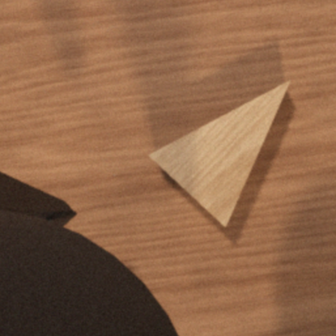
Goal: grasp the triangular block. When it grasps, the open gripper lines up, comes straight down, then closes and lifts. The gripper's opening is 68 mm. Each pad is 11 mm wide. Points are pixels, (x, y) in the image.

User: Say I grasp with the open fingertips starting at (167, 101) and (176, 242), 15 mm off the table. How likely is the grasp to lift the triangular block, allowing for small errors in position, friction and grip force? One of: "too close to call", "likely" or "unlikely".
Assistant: too close to call
